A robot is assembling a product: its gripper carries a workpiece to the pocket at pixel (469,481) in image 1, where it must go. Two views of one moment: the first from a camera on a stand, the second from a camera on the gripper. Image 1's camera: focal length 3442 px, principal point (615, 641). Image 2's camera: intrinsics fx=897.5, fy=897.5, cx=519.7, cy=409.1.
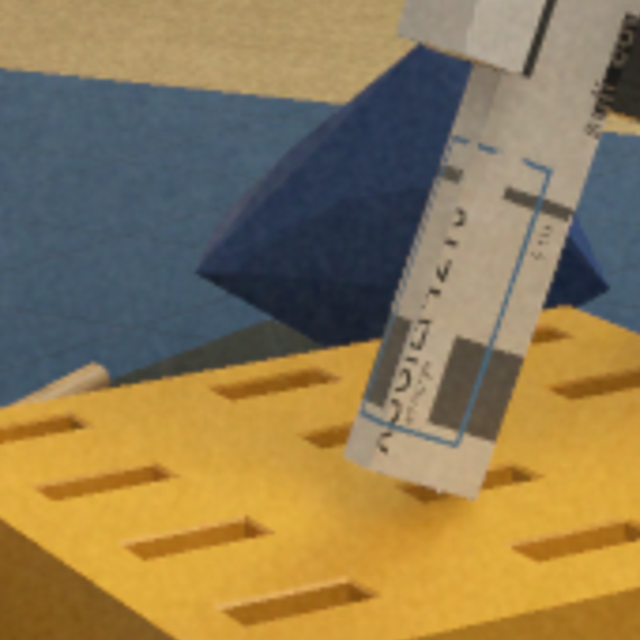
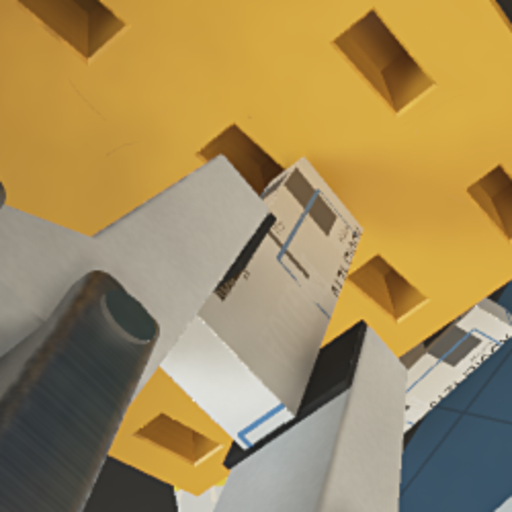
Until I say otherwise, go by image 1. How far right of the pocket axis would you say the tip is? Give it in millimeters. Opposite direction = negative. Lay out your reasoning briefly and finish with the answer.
Tip at (409, 479), pocket at (469, 481)
Gap along the axis ≈ 3.6 mm
Pushed straight in, it lands at (410, 505)
Its miss has a component of 59.5 px left
Scale that way ≈ 7.64 px/mm
Offset = 59.5 / 7.64 = 7.8 mm
Answer: -7.8
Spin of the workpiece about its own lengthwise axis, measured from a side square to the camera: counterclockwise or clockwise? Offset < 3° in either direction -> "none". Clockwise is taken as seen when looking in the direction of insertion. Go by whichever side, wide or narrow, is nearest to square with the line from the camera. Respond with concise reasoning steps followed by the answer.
Across its tip, its midline runs from (355, 463) to (462, 494)
Square to the camera, that would run from (348, 458) to (469, 499)
So it's rolled about 30° counterclockwise
Answer: Counterclockwise
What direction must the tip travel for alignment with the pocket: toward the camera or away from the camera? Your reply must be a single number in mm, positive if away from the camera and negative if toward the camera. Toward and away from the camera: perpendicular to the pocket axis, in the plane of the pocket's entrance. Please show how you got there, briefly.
Image 1: tip at (409, 479), pocket at (469, 481)
Image 2: tip at (318, 205), pocket at (252, 171)
Let g be the gap along the axis, d the offset away from image 1's camera, and s the offset to the right in image 1
s ≈ -7.8 mm
In image 1 it looks 0.7 mm out along the axis: 0.96 g + 0.29 d = 0.7
In image 2 it looks 10.4 mm across the axis (right is positive): -0.99 d - 0.17 s = 10.4
Solving: g = 3.5 mm, d = -9.2 mm
Answer: +9.2
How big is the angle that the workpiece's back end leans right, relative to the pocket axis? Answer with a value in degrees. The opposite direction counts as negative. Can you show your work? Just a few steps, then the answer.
Tip at (409, 479)
50 mm back along its center line: (534, 109)
If it were straight, that would be at (384, 95)
The difference has a component of 149.2 px right
At about 7.94 px/mm, that's 149.2 / 7.94 = 18.8 mm
Its back end leans asin(18.8 / 50) = 22° that way, so its tip points left
Answer: +22
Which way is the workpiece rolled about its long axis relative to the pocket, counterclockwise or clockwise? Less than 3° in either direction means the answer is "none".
none
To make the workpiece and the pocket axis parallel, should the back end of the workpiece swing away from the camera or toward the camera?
Toward
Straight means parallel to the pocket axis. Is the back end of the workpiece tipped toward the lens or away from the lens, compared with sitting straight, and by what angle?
Away from the lens, 12°
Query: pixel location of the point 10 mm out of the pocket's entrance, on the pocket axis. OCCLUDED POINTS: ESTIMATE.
(464, 408)
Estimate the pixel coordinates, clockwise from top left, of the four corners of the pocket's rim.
(397, 485), (510, 462), (540, 477), (425, 501)
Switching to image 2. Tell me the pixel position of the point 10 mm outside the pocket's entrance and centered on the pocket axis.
(258, 204)
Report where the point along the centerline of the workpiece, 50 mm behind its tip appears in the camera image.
(261, 308)
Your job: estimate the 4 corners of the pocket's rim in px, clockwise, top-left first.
(198, 154), (234, 125), (303, 187), (269, 214)
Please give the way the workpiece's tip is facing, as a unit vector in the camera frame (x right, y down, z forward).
[-0.04, -0.48, 0.88]
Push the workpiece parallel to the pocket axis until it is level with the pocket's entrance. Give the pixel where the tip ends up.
(315, 194)
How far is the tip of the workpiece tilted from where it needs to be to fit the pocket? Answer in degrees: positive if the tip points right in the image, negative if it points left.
+13°
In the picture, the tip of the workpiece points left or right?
right
